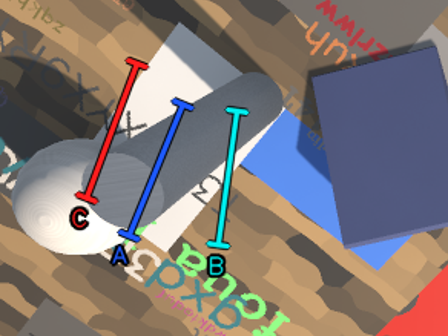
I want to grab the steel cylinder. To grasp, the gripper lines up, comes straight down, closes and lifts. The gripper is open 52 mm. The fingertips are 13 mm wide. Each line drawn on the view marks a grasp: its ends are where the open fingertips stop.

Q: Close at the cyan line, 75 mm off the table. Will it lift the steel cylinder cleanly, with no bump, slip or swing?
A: No.
